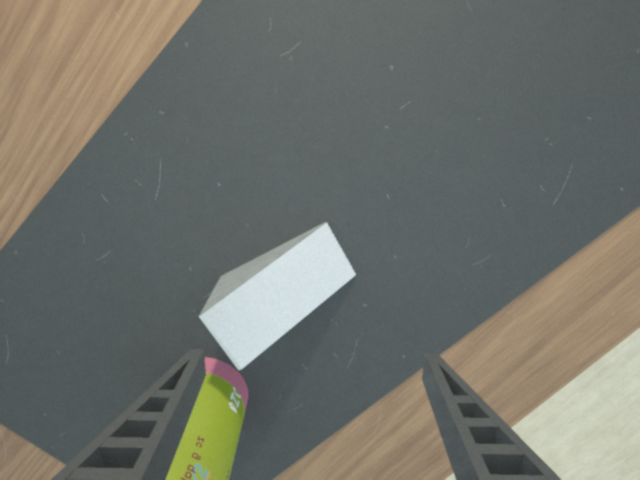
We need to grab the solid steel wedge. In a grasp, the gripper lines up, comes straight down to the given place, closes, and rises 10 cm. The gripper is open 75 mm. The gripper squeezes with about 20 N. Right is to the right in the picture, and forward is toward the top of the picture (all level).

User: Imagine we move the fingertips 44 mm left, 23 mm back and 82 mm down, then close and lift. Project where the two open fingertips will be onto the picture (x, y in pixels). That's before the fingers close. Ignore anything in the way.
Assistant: [171, 304] and [305, 307]

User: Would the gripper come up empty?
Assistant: Yes

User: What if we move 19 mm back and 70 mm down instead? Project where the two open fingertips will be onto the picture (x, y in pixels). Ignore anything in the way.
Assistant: [244, 308] and [387, 311]

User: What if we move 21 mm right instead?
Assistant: [267, 362] and [485, 366]

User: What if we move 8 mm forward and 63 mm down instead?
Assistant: [238, 266] and [393, 269]

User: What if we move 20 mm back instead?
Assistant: [210, 407] and [418, 411]
